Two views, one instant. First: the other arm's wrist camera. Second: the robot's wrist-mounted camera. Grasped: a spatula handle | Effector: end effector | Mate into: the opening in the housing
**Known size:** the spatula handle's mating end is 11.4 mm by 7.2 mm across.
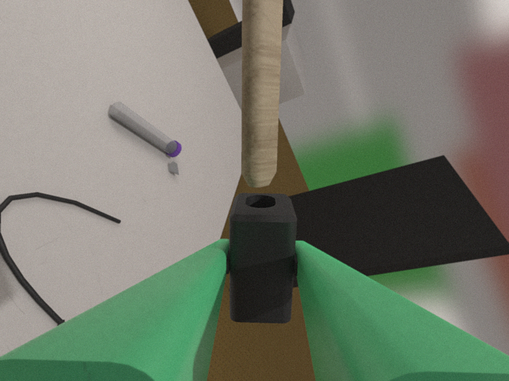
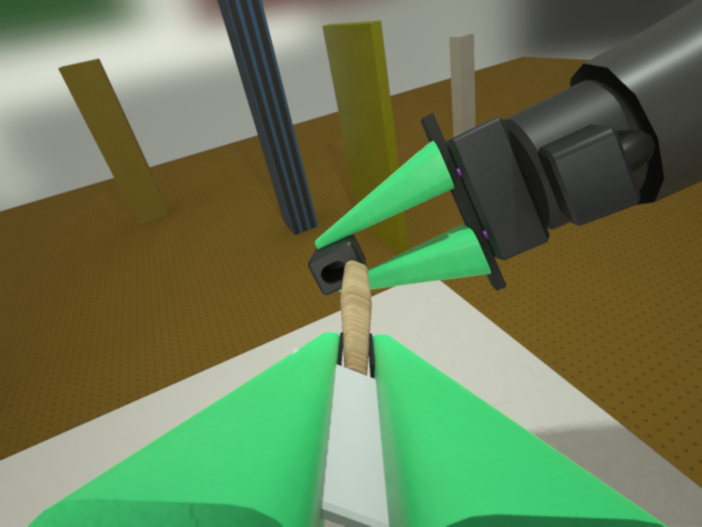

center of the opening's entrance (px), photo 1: (260, 201)
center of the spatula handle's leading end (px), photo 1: (258, 184)
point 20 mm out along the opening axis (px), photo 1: (262, 142)
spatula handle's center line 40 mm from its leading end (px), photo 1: (262, 37)
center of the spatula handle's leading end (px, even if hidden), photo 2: (356, 267)
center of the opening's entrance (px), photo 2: (334, 272)
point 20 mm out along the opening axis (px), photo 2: (332, 282)
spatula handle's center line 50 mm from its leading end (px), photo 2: (356, 297)
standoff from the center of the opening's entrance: 0.89 cm
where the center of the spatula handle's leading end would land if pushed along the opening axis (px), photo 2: (356, 263)
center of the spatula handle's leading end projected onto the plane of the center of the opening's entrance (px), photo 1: (258, 213)
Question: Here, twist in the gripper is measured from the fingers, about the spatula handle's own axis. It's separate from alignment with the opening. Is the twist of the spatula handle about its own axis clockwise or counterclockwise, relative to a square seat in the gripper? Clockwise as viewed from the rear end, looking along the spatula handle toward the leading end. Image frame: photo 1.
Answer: clockwise
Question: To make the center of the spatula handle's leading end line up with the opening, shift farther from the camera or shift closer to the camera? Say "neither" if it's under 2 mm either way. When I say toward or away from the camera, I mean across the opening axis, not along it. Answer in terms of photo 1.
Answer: farther
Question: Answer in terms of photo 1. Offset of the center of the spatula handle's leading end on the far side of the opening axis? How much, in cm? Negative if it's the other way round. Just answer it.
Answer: -1.19
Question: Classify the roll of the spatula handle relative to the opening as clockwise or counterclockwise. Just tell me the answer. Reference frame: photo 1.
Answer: clockwise
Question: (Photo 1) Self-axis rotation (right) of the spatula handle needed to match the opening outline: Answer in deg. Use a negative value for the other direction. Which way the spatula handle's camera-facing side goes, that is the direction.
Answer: 48
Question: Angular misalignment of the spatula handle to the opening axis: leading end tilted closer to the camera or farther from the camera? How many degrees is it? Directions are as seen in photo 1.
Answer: 0°
